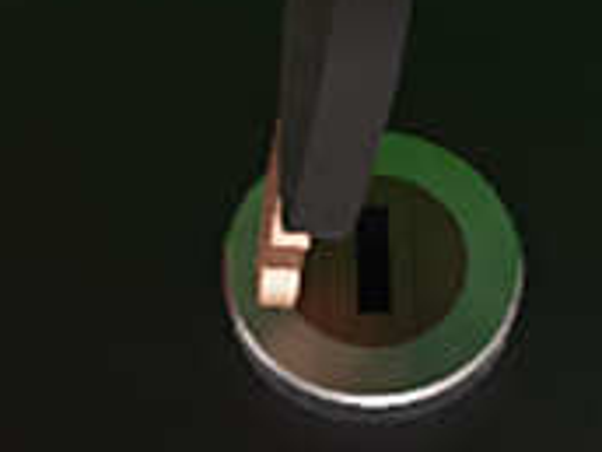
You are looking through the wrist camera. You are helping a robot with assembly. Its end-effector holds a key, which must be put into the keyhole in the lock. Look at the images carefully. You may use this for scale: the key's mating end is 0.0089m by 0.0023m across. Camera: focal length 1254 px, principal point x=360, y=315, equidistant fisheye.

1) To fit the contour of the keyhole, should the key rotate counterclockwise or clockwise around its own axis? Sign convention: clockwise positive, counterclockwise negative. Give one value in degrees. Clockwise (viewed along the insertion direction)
-1
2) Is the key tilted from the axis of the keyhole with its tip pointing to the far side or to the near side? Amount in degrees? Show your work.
If it were straight, the key would be seen about 24° from end-on
It's seen about 32° from end-on
Its back end leans 32 - 24 = 8° to the far side, so its tip points to the near side
Final answer: near side, 8°
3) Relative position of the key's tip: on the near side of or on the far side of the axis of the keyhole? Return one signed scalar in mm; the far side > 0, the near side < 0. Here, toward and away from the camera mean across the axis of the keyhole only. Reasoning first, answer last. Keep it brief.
Tip at x=272, y=273, keyhole at x=372, y=258
Gap along the axis ≈ 5.1 mm
Pushed straight in, it lands at x=277, y=299
Its miss has a component of 35.2 px to the near side
Scale that way ≈ 11.86 px/mm
Offset = 35.2 / 11.86 = 3.0 mm
Final answer: -3.0
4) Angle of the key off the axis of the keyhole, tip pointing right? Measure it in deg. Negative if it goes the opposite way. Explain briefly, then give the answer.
Tip at x=272, y=273
20 mm back along its center line: x=310, y=101
If it were straight, that would be at x=252, y=137
The difference has a component of 59.6 px right
At about 16.8 px/mm, that's 59.6 / 16.8 = 3.5 mm
Its back end leans asin(3.5 / 20) = 10° that way, so its tip points left
Final answer: -10
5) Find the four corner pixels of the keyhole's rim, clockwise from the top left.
x=354, y=205, x=387, y=204, x=392, y=313, x=357, y=314
